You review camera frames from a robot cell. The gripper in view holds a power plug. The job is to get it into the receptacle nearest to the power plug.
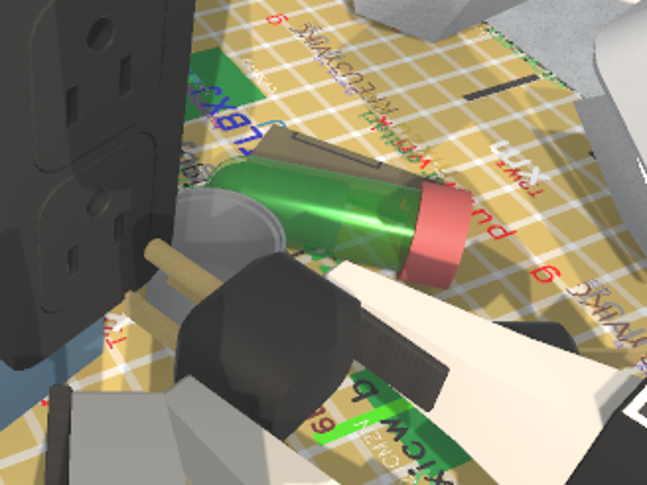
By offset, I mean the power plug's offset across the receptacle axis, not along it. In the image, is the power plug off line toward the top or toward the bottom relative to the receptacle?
Toward the bottom
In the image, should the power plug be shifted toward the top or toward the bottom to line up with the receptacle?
Toward the top
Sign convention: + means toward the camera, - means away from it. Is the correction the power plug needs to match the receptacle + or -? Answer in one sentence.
The correction is +.
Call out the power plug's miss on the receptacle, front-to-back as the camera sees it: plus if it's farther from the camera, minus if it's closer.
+12 mm
